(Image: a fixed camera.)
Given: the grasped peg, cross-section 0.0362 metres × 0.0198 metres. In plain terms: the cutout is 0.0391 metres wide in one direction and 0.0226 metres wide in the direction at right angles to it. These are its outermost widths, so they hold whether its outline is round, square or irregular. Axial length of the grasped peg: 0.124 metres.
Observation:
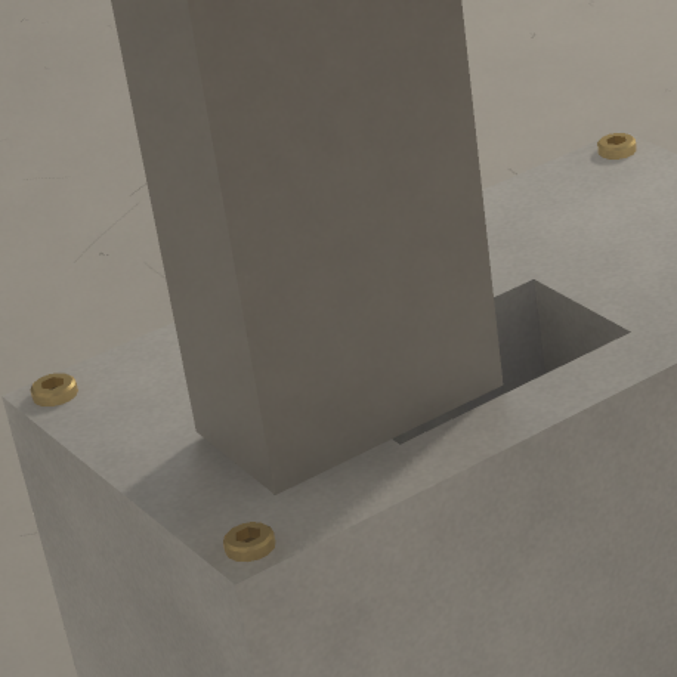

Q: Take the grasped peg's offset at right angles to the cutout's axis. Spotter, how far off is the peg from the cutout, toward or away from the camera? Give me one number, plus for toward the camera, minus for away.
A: +9.4 mm

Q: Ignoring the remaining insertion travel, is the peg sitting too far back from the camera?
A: No.

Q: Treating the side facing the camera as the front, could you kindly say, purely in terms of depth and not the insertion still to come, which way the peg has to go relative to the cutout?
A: Toward the back

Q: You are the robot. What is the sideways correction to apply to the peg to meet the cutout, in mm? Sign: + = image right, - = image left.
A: +17.1 mm

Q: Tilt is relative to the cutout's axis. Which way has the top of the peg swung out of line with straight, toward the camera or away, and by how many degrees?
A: Toward the camera, 2°

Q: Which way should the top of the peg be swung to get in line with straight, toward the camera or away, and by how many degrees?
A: Away from the camera, 2°
